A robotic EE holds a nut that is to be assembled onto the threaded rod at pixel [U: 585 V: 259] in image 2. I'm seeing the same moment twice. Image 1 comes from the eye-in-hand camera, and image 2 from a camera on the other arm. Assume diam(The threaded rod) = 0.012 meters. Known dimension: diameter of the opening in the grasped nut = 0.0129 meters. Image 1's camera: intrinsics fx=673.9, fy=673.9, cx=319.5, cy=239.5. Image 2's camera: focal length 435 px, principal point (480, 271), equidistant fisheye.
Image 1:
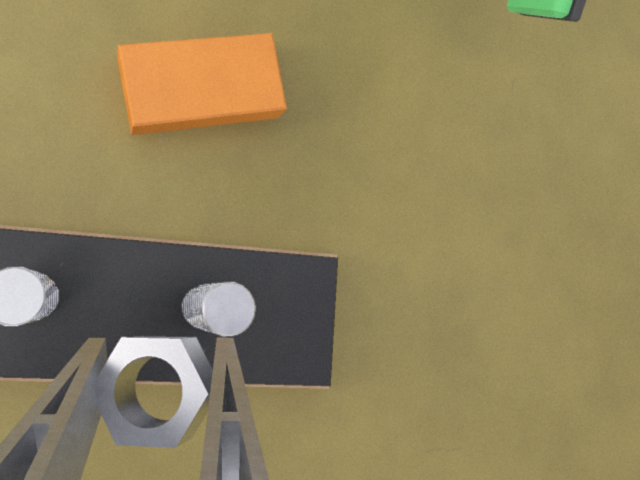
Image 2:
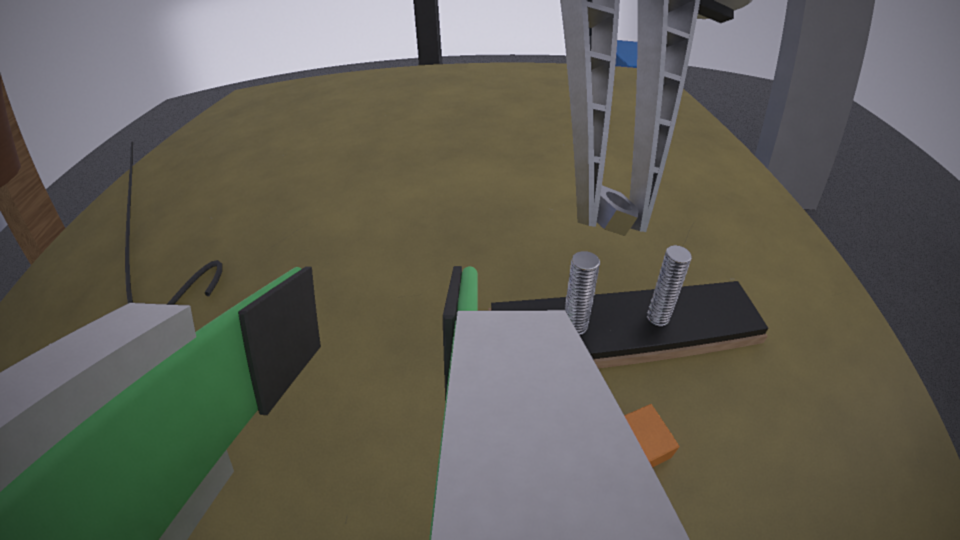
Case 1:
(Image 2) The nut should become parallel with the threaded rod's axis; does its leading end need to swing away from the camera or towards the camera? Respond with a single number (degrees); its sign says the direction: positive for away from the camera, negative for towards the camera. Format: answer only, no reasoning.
9
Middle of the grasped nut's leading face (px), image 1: (167, 386)
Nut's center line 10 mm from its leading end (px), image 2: (618, 201)
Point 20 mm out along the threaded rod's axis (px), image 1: (248, 310)
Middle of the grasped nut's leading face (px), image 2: (606, 219)
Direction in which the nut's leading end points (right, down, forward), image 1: [0.11, 0.11, 0.99]
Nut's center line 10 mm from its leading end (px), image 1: (148, 391)
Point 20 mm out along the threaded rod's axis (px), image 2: (591, 218)
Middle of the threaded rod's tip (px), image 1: (229, 309)
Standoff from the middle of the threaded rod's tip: 8 mm

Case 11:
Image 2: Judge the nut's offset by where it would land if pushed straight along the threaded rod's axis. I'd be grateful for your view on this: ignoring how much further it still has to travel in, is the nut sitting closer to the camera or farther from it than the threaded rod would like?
farther

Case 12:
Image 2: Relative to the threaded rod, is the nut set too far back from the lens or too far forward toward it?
Too far back from the lens, 19 mm.
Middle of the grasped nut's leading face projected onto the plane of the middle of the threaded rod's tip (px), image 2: (604, 235)
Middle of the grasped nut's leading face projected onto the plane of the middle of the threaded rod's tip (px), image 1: (163, 381)
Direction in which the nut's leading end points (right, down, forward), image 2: [-0.37, 0.72, 0.59]

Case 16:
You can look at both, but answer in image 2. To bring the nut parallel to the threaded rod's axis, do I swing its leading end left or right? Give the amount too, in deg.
Right, 22°

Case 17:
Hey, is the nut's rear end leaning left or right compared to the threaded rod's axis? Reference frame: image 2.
Right

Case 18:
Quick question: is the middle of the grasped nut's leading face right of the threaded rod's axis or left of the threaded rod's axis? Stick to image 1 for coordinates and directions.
Left

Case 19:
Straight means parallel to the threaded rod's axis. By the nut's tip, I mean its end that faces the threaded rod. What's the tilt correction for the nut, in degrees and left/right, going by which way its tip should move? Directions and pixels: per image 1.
24° left

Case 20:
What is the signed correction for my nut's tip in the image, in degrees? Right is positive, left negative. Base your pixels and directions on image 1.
-24°
